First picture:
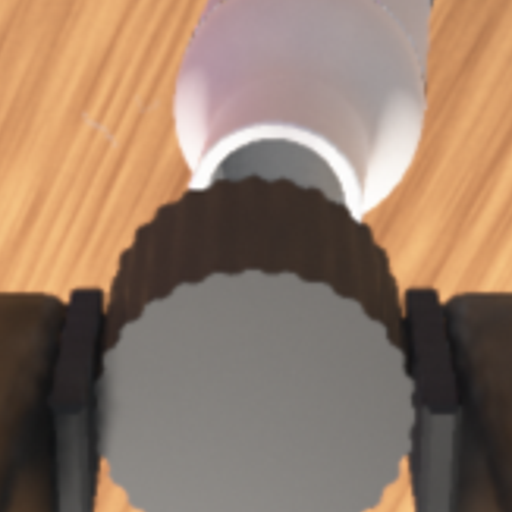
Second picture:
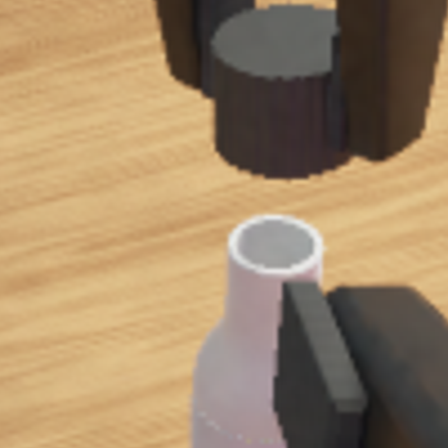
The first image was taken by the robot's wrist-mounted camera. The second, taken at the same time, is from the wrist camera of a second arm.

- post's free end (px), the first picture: [274, 206]
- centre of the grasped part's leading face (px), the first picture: [254, 311]
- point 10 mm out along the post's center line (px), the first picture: [263, 254]
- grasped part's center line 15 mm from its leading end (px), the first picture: [254, 414]
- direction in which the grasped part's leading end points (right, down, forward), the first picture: [0.00, -0.45, 0.89]
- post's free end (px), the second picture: [275, 244]
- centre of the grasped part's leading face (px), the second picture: [288, 140]
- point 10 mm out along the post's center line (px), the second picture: [278, 187]
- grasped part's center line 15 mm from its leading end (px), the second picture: [288, 42]
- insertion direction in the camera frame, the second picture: [0.07, 0.73, 0.67]
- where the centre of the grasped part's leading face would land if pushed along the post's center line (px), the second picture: [281, 239]
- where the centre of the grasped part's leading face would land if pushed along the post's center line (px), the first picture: [274, 223]

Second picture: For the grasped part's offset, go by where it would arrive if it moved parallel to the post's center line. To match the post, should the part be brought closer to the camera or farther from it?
Closer

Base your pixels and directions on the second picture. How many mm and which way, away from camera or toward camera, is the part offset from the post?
1.1 mm away from the camera.

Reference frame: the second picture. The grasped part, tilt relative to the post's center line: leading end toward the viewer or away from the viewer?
toward

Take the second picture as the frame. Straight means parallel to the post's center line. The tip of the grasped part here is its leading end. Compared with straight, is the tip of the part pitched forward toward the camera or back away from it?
The tip is pitched forward toward the camera.

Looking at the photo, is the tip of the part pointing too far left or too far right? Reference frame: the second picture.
It's pointing too far right.

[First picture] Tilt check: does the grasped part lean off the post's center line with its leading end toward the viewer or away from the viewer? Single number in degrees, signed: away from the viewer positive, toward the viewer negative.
-1
